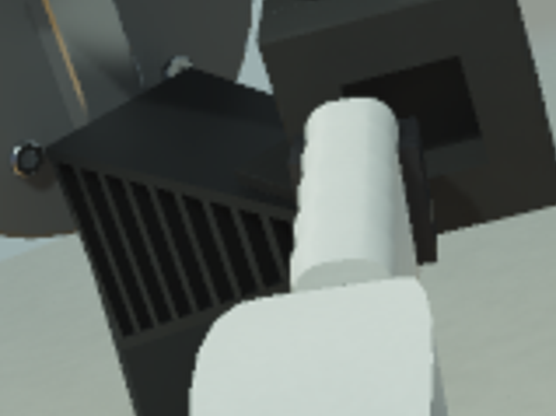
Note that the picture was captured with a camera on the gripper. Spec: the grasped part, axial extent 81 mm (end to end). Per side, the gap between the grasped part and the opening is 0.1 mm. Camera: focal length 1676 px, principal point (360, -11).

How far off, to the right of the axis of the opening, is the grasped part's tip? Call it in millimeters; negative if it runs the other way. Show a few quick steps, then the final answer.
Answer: Tip at (365, 171), opening at (415, 125)
Gap along the axis ≈ 4.6 mm
Pushed straight in, it lands at (365, 151)
Its miss has a component of 50.5 px to the left
Scale that way ≈ 10.04 px/mm
Offset = 50.5 / 10.04 = 5.0 mm
Final answer: -5.0
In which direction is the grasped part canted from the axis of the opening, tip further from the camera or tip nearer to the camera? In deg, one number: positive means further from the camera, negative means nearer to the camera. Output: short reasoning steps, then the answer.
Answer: If it were straight, the grasped part would be seen about 26° from end-on
It's seen about 25° from end-on
Its tail end leans 26 - 25 = 1° nearer to the camera, so its tip points further from the camera
Final answer: 1
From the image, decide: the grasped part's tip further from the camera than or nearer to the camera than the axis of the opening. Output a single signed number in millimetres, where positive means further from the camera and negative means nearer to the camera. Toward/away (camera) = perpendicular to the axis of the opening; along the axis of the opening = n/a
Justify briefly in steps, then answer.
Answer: Tip at (365, 171), opening at (415, 125)
Gap along the axis ≈ 4.6 mm
Pushed straight in, it lands at (365, 151)
Its miss has a component of 25.2 px further from the camera
Scale that way ≈ 9.11 px/mm
Offset = 25.2 / 9.11 = 2.8 mm
Final answer: 2.8
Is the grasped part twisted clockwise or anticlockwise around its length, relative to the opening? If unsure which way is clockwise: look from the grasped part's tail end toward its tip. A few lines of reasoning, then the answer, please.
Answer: Across its tip, its midline runs from (317, 179) to (413, 164)
Matched to the opening, that would run from (318, 183) to (412, 160)
So it's rolled about 6° clockwise
Final answer: clockwise
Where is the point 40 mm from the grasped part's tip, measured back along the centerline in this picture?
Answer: (358, 396)
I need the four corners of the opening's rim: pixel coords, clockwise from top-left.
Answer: (339, 85), (459, 55), (489, 163), (372, 192)
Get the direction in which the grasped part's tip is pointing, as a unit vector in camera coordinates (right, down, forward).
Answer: [0.02, -0.32, 0.95]
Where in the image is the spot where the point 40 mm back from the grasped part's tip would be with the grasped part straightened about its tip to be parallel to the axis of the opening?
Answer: (364, 410)
